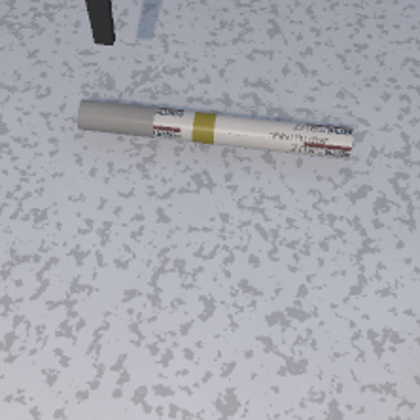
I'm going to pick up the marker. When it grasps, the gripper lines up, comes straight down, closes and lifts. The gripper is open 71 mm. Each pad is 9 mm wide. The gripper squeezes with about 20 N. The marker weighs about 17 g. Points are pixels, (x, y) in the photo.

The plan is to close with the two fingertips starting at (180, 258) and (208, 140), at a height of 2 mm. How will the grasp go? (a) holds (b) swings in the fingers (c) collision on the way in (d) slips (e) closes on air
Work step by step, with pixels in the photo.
Way in: a finger hits the marker at (202, 118).
Answer: c
